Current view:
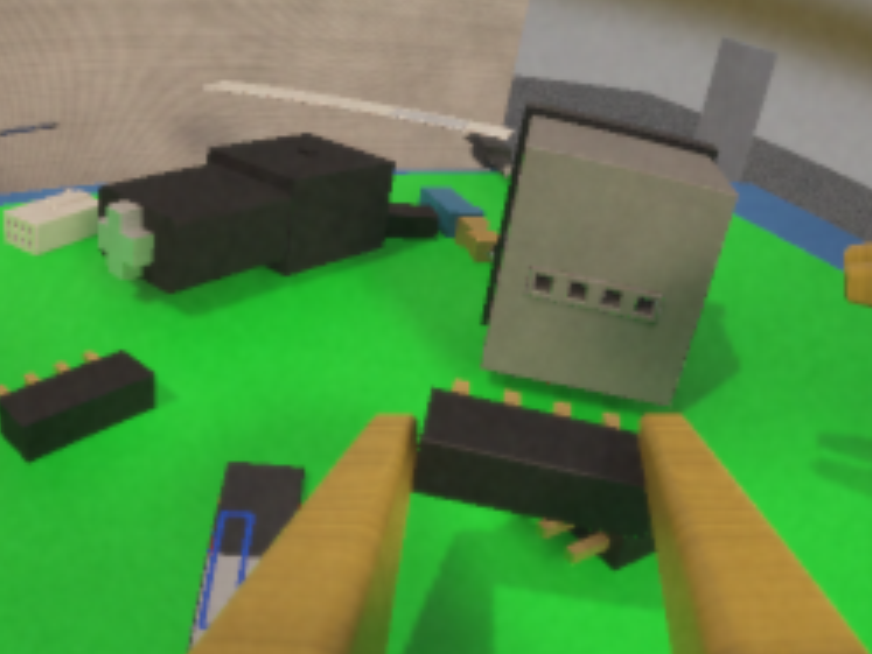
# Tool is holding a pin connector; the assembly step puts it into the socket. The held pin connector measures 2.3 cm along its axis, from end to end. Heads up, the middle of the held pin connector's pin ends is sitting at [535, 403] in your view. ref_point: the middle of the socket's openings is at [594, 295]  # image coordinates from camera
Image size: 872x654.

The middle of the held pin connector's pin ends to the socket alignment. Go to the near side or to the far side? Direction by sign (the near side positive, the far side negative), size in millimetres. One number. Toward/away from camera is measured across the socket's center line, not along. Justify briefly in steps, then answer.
Leading end at [535, 403], socket at [594, 295]
Gap along the axis ≈ 62.9 mm
Pushed straight in, it lands at [543, 265]
Its miss has a component of 31.4 px to the near side
Scale that way ≈ 4.09 px/mm
Offset = 31.4 / 4.09 = 7.7 mm
Answer: -7.7
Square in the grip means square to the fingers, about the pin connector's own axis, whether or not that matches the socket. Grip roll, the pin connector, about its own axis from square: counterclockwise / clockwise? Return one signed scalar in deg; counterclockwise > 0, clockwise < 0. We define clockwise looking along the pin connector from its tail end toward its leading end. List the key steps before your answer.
Across its leading end, its midline runs from [453, 385] to [616, 421]
Square in the fingers, that would run from [451, 403] to [619, 403]
So it's rolled about 14° clockwise
Answer: -14
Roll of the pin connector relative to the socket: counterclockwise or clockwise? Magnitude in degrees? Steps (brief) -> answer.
Across its leading end, its midline runs from [453, 385] to [616, 421]
Matched to the socket, that would run from [452, 388] to [617, 418]
So it's rolled about 3° clockwise
Answer: 3 degrees clockwise
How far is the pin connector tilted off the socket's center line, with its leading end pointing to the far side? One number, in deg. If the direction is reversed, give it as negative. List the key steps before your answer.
If it were straight, the pin connector would be seen about 30° from end-on
It's seen about 30° from end-on
Its tail end leans 30 - 30 = 0°
Answer: 0
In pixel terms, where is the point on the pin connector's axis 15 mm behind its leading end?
[536, 457]
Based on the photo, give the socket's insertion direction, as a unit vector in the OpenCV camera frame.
[0.03, -0.54, 0.84]
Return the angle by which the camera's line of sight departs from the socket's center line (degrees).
22
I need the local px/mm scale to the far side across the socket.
4.0
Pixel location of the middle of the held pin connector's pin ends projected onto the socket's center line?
[608, 443]
